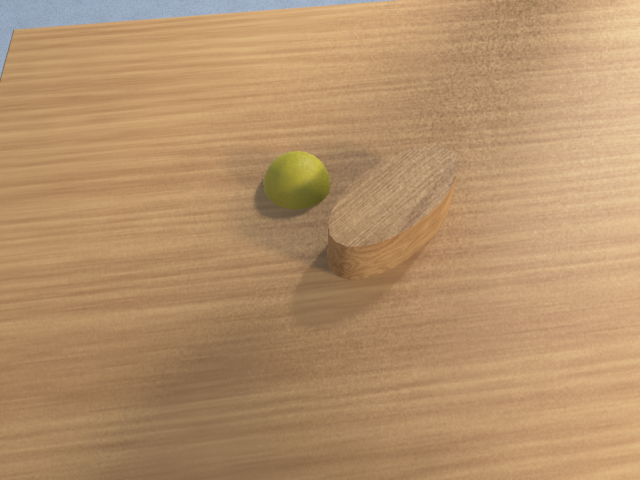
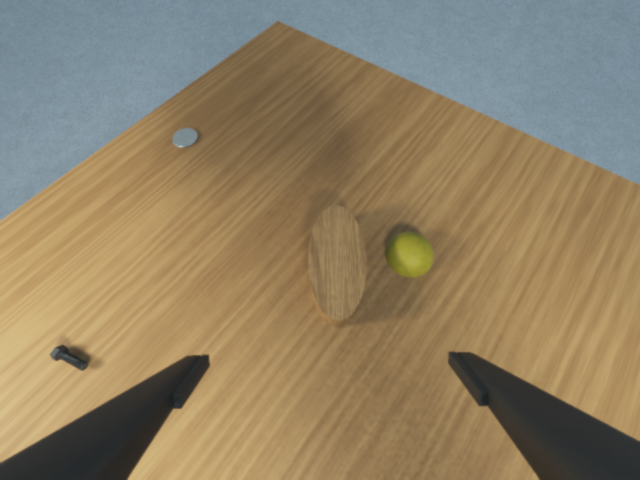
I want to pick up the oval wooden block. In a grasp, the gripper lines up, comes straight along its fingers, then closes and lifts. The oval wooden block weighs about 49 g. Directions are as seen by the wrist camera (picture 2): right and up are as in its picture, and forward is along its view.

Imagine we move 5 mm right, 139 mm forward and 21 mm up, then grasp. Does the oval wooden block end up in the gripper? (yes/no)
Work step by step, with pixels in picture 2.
Open fingertips: [278, 265] and [382, 263]
Their height above the table: 12 mm
Way in: clear.
The fingers overlap it by 20 mm from their tips.
Width at the pads: 42 mm
Once gripped, the pads press on it head-on.
Weight: about 49 g
Center of mass: [336, 264]
The pads can hold that.
Answer: yes
